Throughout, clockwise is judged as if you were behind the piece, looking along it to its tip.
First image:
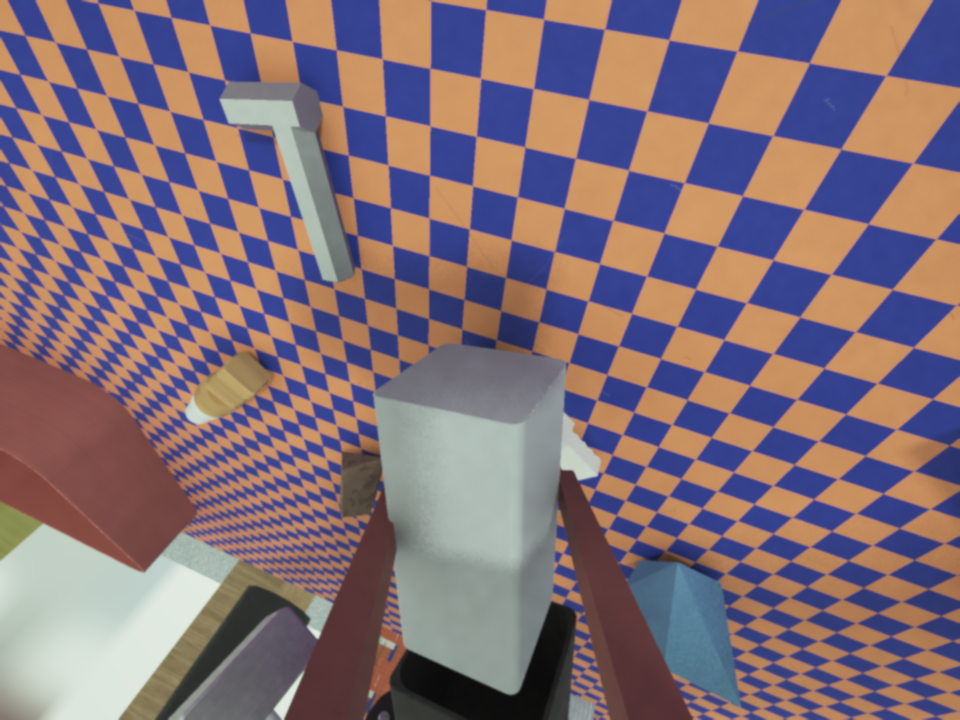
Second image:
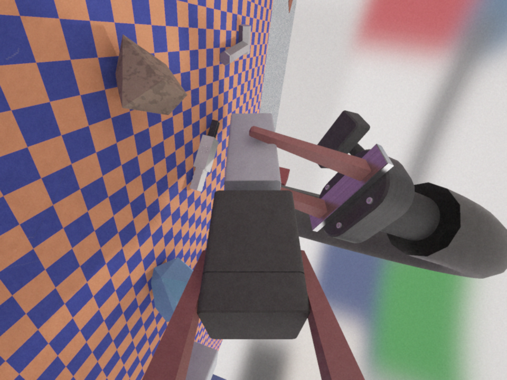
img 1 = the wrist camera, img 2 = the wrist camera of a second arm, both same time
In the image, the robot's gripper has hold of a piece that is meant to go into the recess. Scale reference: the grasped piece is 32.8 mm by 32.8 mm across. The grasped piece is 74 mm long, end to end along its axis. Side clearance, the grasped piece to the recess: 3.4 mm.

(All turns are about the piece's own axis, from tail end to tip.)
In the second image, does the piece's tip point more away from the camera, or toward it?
toward
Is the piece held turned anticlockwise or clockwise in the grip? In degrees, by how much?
clockwise, 25 deg
